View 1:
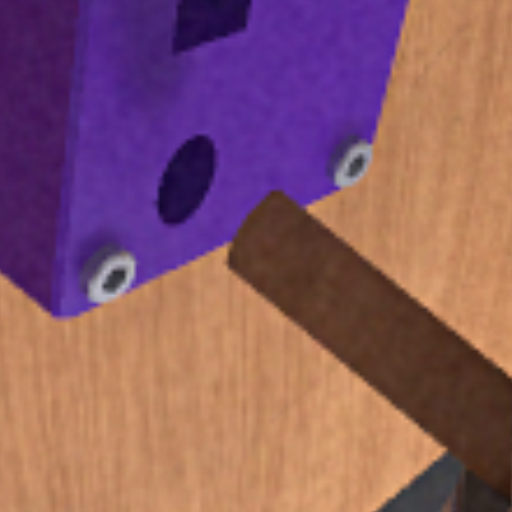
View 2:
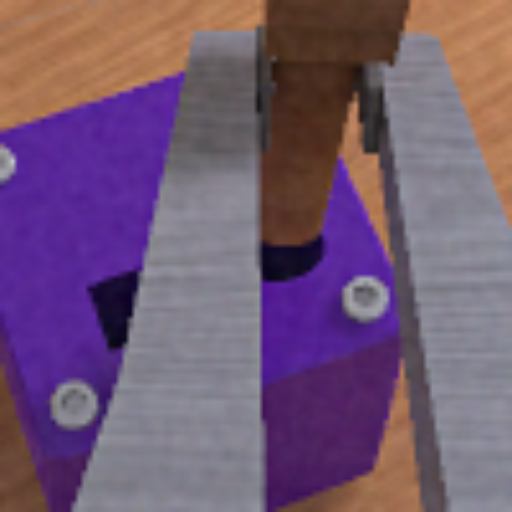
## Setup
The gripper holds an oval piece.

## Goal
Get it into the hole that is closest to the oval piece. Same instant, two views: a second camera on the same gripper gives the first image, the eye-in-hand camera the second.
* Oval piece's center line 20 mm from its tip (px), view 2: [300, 141]
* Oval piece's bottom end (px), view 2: [284, 223]
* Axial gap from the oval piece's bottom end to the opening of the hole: 10 mm
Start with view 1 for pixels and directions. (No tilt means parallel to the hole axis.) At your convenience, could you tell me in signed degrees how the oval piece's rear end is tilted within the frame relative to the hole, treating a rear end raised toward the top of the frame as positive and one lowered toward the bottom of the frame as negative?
-2°
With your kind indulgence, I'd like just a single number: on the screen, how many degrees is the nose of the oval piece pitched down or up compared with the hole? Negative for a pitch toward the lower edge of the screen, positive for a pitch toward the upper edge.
+2°
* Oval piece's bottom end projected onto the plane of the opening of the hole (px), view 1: [185, 176]
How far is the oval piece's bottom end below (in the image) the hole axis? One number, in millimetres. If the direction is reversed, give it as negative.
0
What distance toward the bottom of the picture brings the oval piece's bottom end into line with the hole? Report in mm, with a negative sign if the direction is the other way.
0
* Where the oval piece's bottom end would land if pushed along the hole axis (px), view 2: [281, 255]
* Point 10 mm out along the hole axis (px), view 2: [288, 219]
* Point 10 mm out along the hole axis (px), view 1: [259, 236]
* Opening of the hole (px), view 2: [285, 252]
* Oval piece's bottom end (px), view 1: [255, 229]
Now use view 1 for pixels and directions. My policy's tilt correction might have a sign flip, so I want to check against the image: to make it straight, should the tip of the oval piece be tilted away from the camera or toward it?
The tip should be tilted away from the camera.
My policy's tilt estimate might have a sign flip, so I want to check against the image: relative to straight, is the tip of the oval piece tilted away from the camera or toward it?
The tip is tilted toward the camera.
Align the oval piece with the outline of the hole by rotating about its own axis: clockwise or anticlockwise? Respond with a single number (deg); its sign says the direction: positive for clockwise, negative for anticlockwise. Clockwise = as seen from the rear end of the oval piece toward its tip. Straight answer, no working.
-22
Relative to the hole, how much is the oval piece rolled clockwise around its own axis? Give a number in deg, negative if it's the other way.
22
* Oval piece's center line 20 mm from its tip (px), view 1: [408, 355]
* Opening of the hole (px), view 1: [186, 181]
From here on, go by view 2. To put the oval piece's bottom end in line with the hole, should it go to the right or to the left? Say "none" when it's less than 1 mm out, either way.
none
